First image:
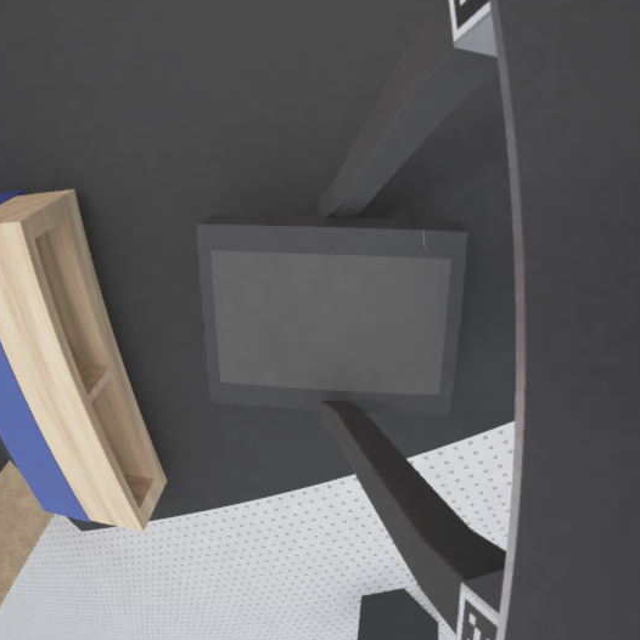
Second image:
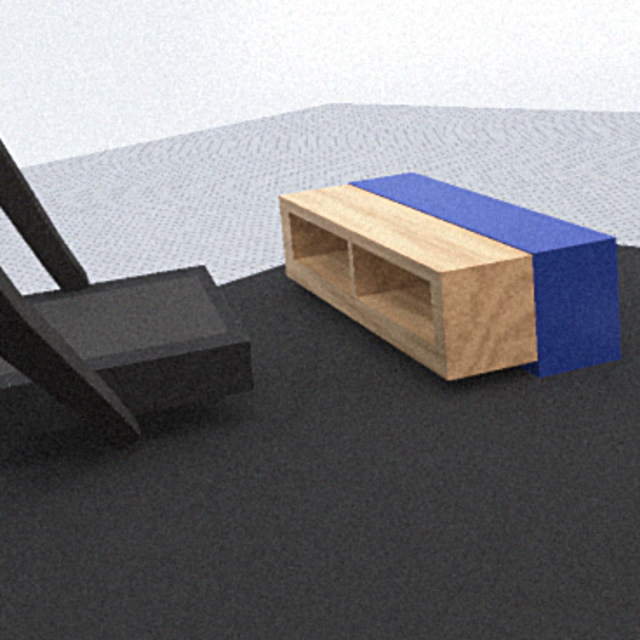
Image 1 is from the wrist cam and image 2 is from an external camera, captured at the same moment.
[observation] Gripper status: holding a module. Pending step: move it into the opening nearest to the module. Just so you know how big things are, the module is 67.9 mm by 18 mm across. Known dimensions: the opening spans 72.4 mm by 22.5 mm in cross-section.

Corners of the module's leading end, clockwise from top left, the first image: (196, 225), (212, 216), (223, 378), (210, 399)

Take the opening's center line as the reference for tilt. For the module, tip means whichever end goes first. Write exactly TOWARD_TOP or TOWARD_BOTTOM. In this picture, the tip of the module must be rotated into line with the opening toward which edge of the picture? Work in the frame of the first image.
TOWARD_BOTTOM

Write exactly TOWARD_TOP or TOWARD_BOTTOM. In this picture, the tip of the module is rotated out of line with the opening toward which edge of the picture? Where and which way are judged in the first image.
TOWARD_TOP
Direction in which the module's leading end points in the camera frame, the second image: [0.94, -0.17, 0.29]
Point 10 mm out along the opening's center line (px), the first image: (94, 310)
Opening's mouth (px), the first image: (74, 309)
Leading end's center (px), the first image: (210, 309)

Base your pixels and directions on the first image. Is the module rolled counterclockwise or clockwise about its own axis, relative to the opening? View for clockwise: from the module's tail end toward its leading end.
Clockwise
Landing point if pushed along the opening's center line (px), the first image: (74, 308)
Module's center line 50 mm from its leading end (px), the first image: (345, 316)

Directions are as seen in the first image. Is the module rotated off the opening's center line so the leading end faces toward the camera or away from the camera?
Toward

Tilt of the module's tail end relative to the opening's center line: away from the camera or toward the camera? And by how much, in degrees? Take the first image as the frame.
Away, 2°
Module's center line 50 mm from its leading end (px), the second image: (83, 350)
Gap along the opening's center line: 62.0 mm

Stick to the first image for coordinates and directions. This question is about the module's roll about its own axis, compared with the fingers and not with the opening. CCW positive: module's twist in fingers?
+20°

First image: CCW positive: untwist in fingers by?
-20°
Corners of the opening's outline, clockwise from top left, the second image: (351, 242), (430, 281), (434, 345), (356, 297)
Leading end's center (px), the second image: (228, 323)
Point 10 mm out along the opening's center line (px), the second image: (365, 295)
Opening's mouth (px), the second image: (390, 290)
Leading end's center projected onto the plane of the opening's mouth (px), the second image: (391, 291)
